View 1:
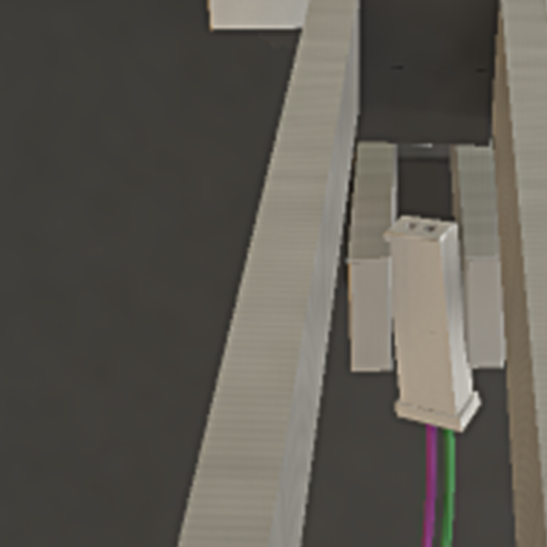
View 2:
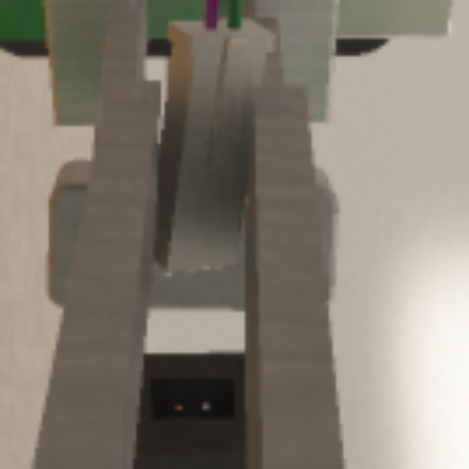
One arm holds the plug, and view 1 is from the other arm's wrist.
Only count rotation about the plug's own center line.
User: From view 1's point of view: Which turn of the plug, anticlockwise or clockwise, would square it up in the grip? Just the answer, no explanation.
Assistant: Anticlockwise
